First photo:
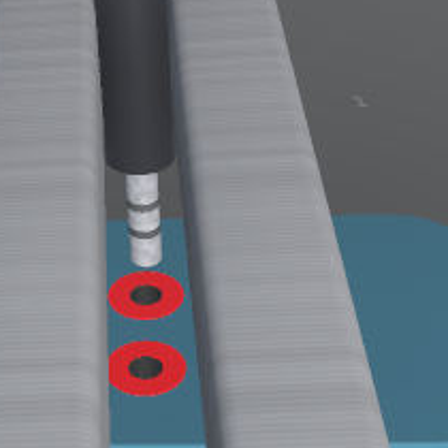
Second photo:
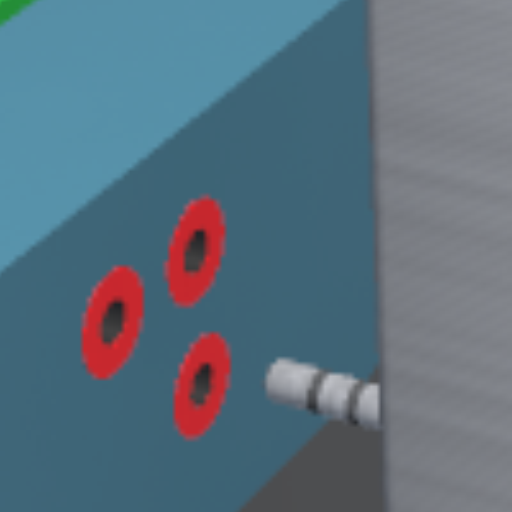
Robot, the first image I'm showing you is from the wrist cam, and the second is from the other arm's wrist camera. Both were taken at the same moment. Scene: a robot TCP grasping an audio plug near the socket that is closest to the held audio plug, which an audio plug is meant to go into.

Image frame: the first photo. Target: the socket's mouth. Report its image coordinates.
(145, 295)
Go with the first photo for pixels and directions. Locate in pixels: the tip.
(146, 260)
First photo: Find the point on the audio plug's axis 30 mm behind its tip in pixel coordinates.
(132, 25)
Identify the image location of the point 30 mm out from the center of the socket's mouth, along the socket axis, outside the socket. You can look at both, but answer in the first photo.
(131, 69)
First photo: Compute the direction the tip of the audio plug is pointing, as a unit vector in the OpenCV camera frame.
[0.08, 0.91, 0.40]
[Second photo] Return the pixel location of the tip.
(271, 378)
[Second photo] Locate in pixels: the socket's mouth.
(201, 385)
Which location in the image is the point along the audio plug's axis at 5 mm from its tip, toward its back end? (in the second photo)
(326, 393)
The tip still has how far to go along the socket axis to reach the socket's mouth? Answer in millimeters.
7.0 mm
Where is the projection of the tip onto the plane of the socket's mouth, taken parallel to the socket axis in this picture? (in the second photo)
(197, 358)
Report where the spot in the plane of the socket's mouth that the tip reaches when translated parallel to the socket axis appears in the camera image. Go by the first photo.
(149, 310)
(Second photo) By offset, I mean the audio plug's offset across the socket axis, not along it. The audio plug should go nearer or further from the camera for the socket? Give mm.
Further, 2.0 mm.
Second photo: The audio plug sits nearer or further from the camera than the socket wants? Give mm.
Nearer, 2.0 mm.
